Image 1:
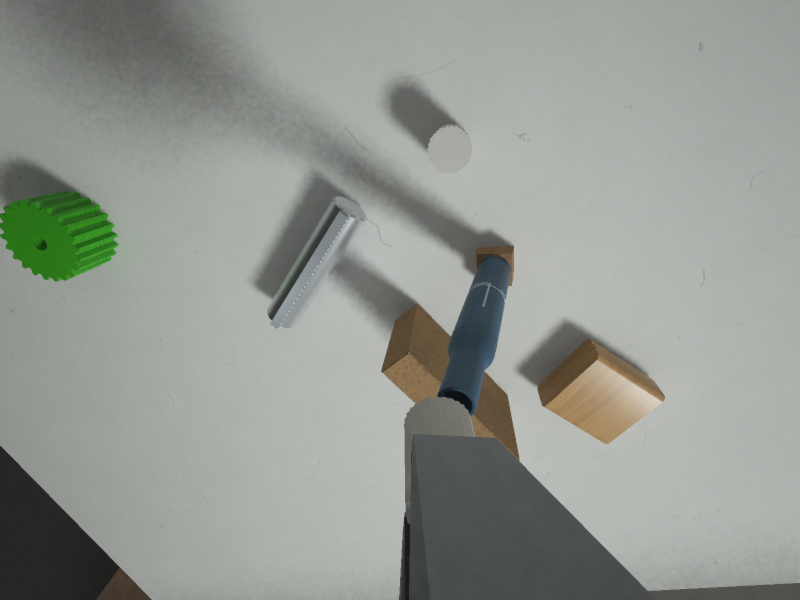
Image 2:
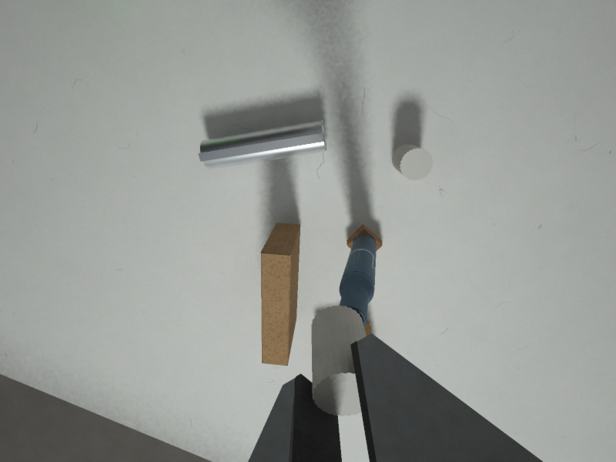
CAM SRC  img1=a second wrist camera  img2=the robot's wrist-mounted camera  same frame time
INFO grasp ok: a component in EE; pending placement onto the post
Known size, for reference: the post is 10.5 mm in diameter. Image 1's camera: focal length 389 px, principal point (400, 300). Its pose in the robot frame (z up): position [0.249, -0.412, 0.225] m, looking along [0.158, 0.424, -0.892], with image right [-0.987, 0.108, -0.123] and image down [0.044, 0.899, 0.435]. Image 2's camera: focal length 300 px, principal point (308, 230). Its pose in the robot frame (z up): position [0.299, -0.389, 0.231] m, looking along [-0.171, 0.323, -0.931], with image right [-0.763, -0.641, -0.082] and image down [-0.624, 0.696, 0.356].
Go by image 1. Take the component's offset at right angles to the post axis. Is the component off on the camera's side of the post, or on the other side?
the other side

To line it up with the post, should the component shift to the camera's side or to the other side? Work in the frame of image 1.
the camera's side

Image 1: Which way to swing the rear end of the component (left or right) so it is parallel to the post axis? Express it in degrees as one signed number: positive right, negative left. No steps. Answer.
-18

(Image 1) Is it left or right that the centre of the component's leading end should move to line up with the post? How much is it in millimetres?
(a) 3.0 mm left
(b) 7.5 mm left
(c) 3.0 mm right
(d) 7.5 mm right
c

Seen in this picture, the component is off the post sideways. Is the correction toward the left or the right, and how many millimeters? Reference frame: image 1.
Toward the right, 3.0 mm
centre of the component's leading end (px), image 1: (437, 422)
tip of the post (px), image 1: (455, 403)
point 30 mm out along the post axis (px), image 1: (426, 507)
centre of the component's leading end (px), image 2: (337, 325)
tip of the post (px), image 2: (351, 320)
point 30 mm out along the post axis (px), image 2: (339, 383)
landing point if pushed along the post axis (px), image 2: (339, 316)
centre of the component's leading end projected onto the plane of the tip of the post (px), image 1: (442, 407)

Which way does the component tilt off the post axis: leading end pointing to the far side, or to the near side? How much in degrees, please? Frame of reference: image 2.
near side, 11 deg

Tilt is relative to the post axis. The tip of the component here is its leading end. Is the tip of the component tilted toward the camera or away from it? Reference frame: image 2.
toward
